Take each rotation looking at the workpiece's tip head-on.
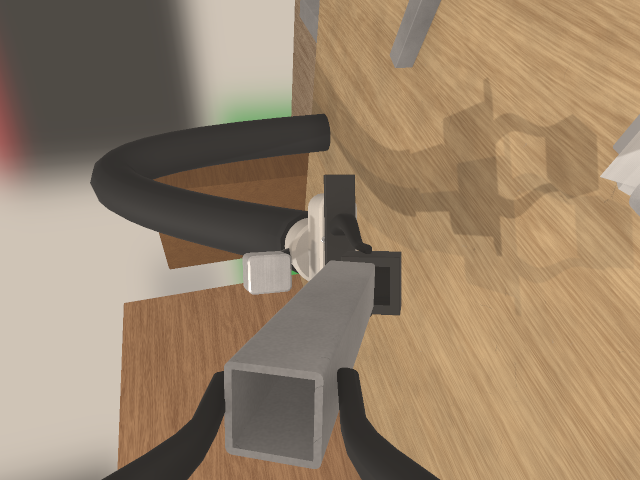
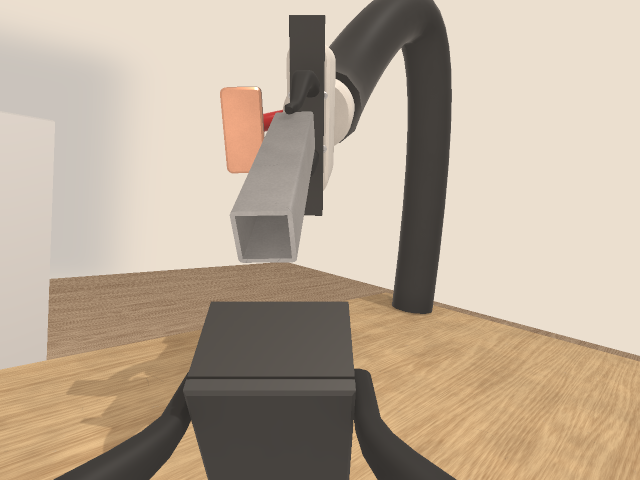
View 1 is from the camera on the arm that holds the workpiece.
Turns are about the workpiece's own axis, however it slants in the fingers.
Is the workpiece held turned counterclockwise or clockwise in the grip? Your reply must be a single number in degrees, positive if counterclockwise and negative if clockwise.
2.9
